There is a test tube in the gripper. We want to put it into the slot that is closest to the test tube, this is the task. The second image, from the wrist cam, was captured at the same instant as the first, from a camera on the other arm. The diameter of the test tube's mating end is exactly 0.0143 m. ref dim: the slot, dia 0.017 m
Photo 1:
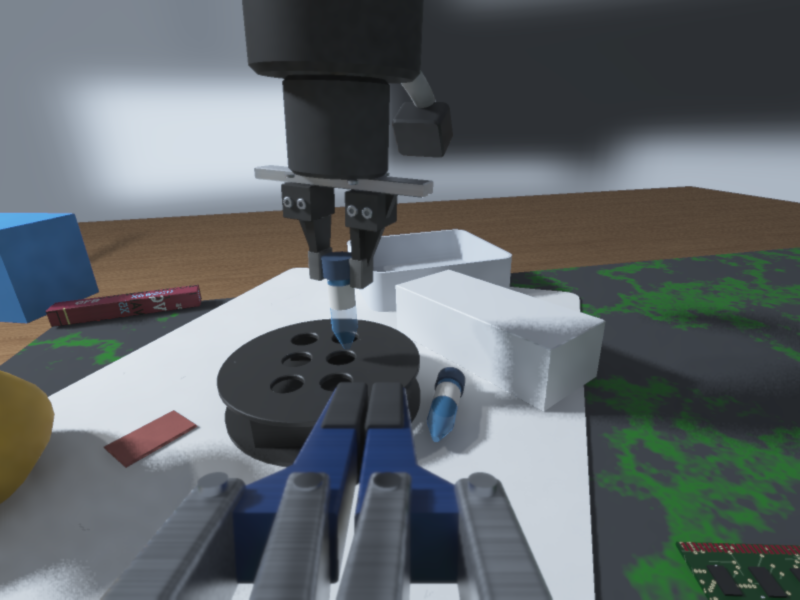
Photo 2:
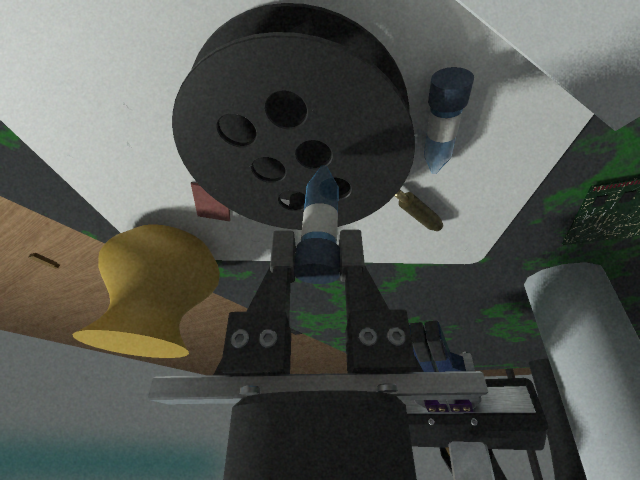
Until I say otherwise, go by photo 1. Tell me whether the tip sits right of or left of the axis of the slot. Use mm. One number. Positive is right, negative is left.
4

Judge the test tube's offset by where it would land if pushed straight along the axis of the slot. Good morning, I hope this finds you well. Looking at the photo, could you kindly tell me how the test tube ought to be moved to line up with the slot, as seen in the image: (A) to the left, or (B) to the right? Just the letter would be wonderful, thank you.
A
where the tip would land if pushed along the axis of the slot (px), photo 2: [324, 157]
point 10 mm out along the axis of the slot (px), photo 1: [339, 342]
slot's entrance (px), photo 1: [341, 357]
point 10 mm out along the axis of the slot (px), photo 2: [312, 170]
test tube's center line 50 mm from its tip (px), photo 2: [317, 262]

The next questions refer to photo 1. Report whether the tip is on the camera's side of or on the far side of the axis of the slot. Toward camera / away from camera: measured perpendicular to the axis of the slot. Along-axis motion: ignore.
camera's side

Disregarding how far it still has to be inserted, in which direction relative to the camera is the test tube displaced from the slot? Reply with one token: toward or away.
toward
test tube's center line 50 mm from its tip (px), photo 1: [338, 264]
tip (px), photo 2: [324, 168]
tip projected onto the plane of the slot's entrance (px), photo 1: [348, 359]
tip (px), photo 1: [347, 348]
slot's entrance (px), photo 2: [313, 155]

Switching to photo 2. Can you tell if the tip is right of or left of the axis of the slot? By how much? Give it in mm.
right, 5 mm

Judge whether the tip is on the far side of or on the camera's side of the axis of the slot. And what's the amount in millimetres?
0 mm

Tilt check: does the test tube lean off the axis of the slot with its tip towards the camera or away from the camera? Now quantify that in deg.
towards, 1°
